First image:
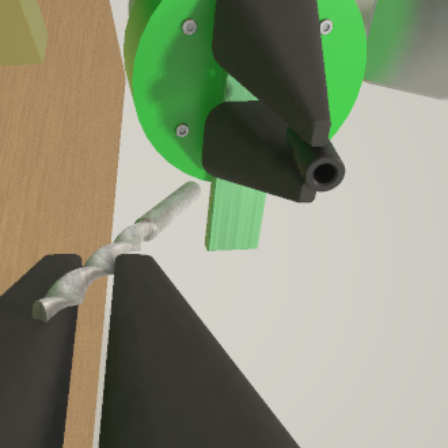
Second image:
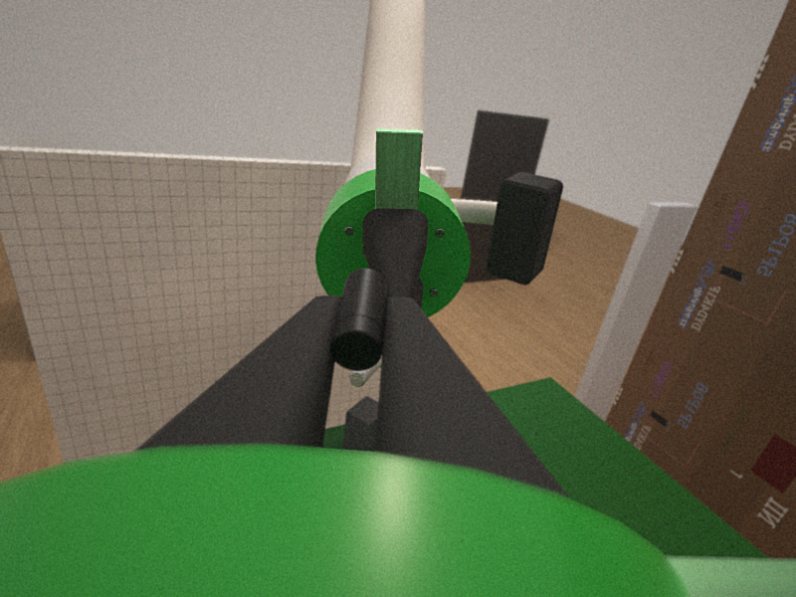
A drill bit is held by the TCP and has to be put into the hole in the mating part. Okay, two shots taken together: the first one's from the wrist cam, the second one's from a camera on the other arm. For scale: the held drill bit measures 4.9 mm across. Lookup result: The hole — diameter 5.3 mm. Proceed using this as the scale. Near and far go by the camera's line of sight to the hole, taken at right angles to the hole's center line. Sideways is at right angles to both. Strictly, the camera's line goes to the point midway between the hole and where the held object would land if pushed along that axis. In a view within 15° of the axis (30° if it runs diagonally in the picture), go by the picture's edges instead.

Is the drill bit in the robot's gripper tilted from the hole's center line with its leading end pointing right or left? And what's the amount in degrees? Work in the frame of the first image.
13 degrees right

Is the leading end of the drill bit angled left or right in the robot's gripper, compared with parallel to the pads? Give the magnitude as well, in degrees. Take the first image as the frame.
20 degrees right

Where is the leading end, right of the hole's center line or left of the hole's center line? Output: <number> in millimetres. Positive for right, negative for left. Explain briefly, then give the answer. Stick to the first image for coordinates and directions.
Leading end at [191, 190], hole at [324, 174]
Gap along the axis ≈ 3.1 mm
Pushed straight in, it lands at [191, 184]
Its miss has a component of 130.8 px left
Scale that way ≈ 4.23 px/mm
Offset = 130.8 / 4.23 = 30.9 mm
Final answer: -30.9

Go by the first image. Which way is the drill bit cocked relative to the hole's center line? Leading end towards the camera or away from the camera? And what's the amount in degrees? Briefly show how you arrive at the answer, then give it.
Leading end at [191, 190]
50 mm back along its center line: [108, 259]
If it were straight, that would be at [208, 333]
The difference has a component of 83.5 px towards the camera
At about 4.78 px/mm, that's 83.5 / 4.78 = 17.5 mm
Its rear end leans asin(17.5 / 50) = 20° that way, so its leading end points away from the camera
Final answer: 20 degrees away
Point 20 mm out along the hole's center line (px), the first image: [347, 218]
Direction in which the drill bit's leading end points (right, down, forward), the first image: [0.34, -0.32, 0.88]
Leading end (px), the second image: [356, 379]
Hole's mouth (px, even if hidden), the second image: [366, 286]
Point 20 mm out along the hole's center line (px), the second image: [371, 249]
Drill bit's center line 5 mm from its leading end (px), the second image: [362, 373]
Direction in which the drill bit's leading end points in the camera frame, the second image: [-0.25, 0.18, -0.95]
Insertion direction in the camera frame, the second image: [-0.02, 0.53, -0.85]
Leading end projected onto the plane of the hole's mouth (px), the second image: [355, 387]

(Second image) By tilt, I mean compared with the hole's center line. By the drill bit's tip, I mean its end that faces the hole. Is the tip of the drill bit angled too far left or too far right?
Too far left
